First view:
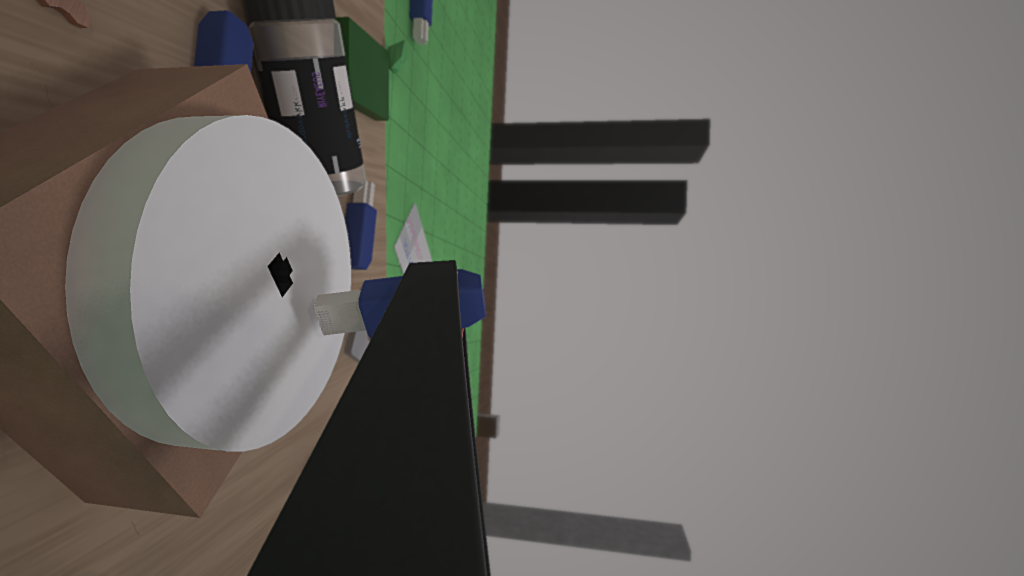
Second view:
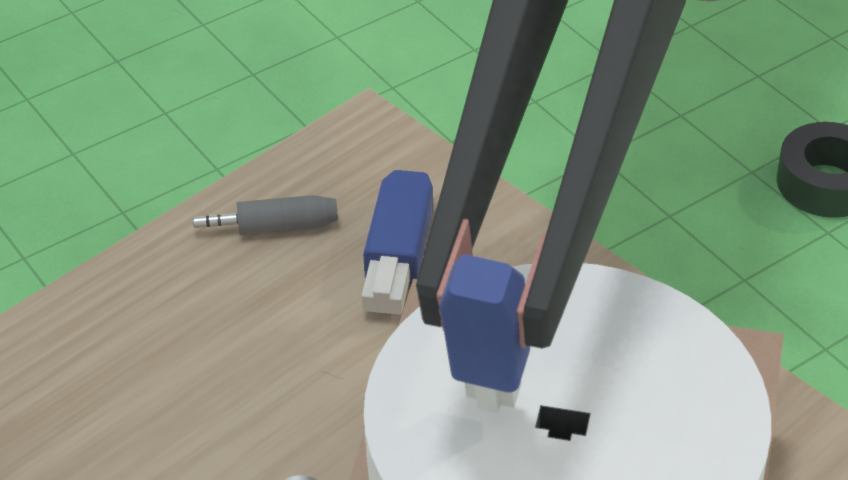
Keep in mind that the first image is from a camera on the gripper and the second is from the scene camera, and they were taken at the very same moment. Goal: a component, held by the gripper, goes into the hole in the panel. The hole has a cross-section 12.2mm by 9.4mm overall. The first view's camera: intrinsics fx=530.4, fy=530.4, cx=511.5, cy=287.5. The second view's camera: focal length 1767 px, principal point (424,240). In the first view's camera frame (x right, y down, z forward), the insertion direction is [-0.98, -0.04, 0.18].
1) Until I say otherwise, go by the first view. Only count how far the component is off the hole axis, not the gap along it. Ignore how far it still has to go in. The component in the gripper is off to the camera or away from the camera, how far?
Away from the camera, 11 mm.

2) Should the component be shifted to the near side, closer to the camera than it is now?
Yes

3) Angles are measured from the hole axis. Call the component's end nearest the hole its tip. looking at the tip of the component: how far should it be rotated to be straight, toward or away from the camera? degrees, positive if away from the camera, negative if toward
+12°

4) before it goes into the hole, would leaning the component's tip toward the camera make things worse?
yes

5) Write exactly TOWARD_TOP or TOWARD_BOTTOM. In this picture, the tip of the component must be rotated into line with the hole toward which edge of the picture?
TOWARD_TOP

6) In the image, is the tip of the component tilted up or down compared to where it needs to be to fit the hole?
down

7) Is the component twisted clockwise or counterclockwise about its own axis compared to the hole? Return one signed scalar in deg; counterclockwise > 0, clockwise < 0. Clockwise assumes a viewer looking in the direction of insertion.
-5

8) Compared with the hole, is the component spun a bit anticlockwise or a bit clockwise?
clockwise
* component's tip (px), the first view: (320,315)
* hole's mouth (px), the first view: (280,275)
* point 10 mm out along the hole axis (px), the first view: (310,276)
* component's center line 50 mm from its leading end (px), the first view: (473,296)
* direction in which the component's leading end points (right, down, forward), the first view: [-0.99, 0.12, -0.02]
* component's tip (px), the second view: (494,390)
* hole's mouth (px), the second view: (562,420)
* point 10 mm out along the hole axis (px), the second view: (564,393)
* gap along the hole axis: 7 mm
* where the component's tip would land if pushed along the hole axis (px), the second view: (494,410)
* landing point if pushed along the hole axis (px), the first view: (299,314)

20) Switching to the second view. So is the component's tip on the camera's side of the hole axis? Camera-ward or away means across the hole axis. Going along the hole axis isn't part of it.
no

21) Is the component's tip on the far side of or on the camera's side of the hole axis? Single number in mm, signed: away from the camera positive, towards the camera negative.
2

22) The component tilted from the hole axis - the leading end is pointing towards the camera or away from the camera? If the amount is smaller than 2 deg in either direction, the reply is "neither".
away

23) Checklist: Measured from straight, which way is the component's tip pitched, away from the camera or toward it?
The tip is pitched 14° away from the camera.
